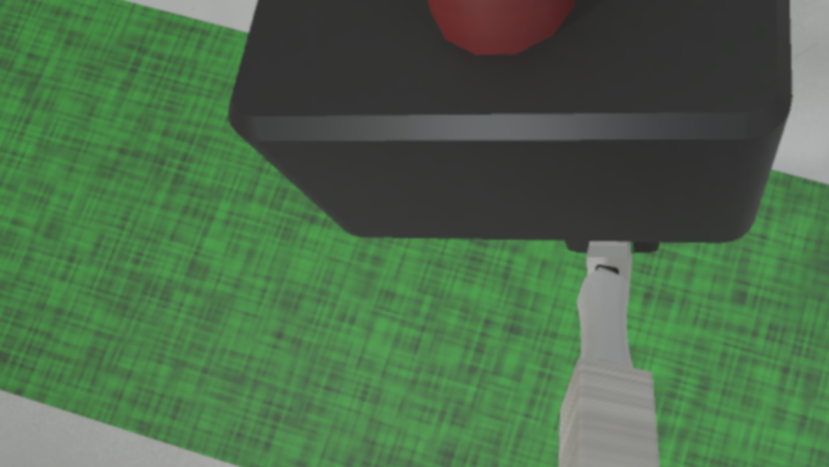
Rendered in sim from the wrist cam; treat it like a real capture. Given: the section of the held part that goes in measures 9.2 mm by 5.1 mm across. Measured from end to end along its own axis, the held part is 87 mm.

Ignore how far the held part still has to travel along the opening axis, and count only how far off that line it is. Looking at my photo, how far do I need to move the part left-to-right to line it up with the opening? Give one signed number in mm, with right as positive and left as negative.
+1.2 mm
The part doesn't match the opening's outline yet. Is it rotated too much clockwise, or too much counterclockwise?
It's rotated too much clockwise.
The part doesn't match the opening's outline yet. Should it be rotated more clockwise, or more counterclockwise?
It should be rotated more counterclockwise.
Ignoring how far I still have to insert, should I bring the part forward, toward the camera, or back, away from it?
I should bring it back.
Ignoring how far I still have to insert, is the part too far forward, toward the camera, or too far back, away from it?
It's too far forward.
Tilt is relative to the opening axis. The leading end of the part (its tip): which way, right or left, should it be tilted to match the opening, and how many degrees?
Right, 6°
